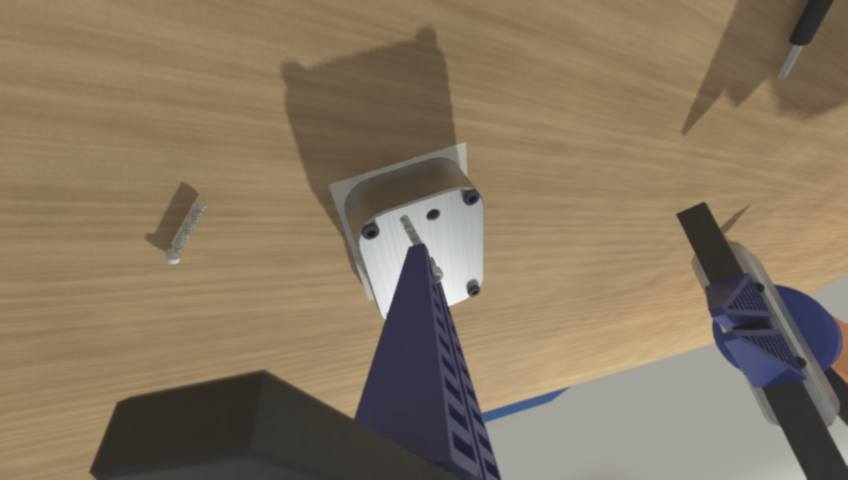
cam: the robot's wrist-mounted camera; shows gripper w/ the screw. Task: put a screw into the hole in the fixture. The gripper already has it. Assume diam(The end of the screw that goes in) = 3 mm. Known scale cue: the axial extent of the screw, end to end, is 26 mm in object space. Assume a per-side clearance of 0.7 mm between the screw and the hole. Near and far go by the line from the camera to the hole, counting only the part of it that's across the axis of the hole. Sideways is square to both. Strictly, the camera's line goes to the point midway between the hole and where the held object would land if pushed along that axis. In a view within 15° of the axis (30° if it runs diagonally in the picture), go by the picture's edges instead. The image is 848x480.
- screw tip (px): (403, 218)
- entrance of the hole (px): (433, 214)
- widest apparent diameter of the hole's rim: 13 px
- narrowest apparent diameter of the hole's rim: 9 px
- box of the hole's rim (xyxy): [427, 209, 439, 219]
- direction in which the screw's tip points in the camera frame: [-0.36, -0.63, 0.69]
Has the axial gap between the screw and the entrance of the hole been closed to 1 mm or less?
no
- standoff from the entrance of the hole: 6.6 mm
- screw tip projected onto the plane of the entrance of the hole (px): (397, 205)
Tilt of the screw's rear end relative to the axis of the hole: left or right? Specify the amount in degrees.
0.8° right
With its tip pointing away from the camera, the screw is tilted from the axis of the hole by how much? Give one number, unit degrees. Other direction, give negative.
1.5
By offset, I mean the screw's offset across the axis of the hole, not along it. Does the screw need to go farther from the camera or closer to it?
Farther from the camera, by 11.7 mm.
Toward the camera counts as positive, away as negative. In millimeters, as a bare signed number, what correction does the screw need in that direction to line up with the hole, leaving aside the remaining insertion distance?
-11.7
